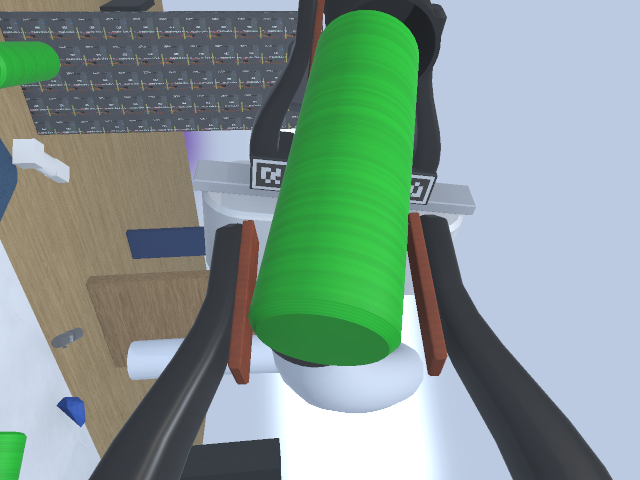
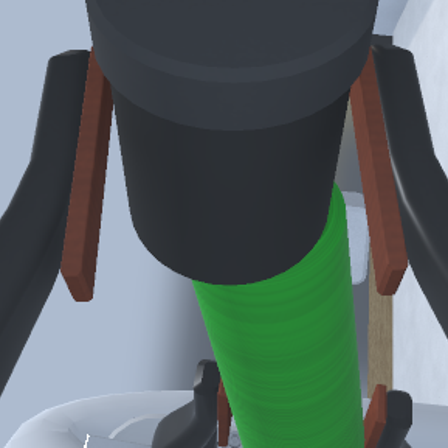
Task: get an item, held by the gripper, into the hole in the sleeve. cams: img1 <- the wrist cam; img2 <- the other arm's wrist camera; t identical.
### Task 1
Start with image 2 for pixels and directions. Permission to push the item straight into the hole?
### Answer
No. Tilt the item's rear end 10° left and 6° farther from the camera, pivoting on its leading end. Move the item 5.2 mm left. Then push it straight in.
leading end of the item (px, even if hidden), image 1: [367, 54]
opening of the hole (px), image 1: [383, 50]
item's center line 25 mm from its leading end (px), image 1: [358, 113]
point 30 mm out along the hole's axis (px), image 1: [395, 112]
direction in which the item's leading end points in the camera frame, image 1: [0.14, -0.83, 0.54]
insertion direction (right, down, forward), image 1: [-0.03, -0.79, 0.61]
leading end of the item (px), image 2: [259, 207]
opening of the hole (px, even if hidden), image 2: [229, 194]
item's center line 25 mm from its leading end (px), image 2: [275, 292]
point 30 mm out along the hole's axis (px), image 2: [228, 285]
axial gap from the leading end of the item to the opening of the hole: 3.8 mm
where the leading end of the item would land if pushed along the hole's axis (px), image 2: [260, 194]
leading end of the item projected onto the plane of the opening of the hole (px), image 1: [366, 47]
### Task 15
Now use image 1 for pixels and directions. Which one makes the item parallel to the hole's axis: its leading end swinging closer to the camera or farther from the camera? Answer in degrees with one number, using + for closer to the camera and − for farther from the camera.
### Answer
-3
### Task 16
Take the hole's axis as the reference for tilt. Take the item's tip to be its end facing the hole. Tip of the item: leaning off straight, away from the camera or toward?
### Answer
Toward
